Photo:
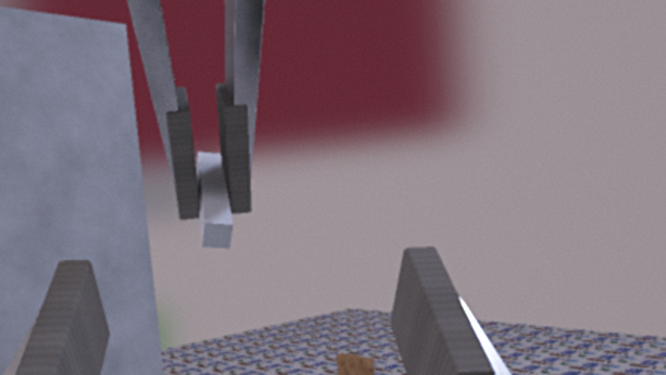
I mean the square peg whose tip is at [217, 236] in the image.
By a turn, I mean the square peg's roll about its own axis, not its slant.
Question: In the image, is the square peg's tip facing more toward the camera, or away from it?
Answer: toward
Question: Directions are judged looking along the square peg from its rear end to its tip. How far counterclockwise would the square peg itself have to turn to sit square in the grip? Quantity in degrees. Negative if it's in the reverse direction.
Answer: -10
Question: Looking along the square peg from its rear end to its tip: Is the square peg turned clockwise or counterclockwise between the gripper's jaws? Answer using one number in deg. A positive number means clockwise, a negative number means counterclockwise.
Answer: -10
